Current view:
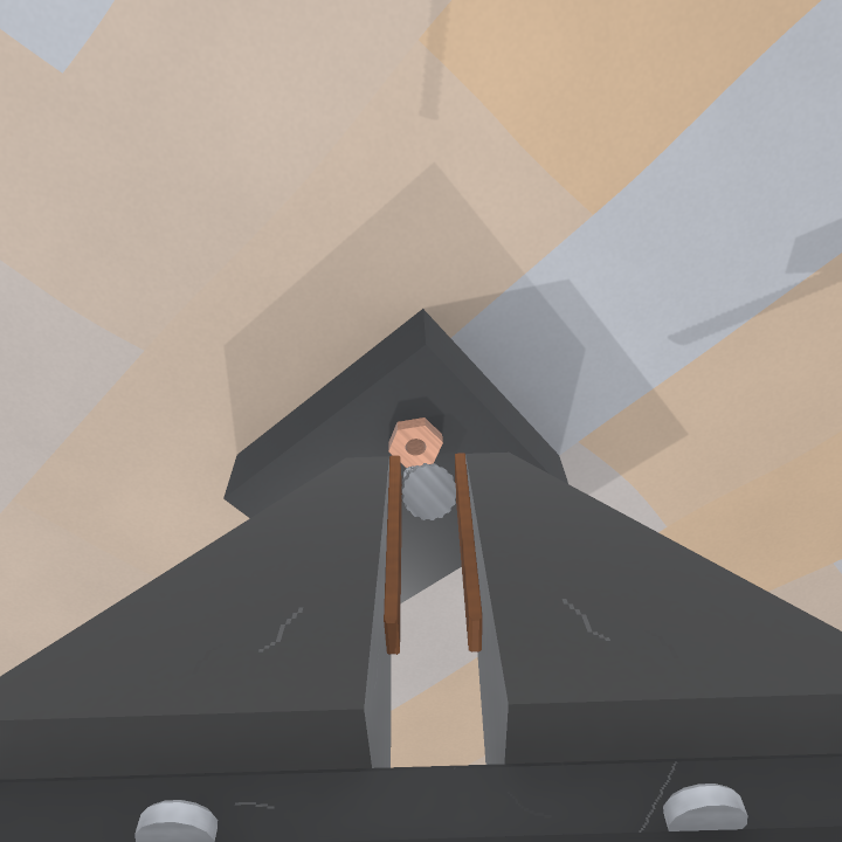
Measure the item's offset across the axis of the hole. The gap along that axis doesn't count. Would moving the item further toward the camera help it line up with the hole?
No
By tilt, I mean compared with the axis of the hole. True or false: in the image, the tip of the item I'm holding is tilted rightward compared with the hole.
False
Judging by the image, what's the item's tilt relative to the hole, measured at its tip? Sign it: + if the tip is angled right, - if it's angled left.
-7.0°
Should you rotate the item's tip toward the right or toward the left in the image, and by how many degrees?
Toward the right, 7.0°
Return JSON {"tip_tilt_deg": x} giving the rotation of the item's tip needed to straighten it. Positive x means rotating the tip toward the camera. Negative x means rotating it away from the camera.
{"tip_tilt_deg": 31.2}
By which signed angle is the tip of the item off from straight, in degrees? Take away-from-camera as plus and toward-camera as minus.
+31.2°
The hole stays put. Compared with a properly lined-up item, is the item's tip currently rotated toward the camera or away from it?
The tip is rotated 31.2° away from the camera.
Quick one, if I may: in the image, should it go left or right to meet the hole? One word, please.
right
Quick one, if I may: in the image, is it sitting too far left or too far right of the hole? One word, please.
left
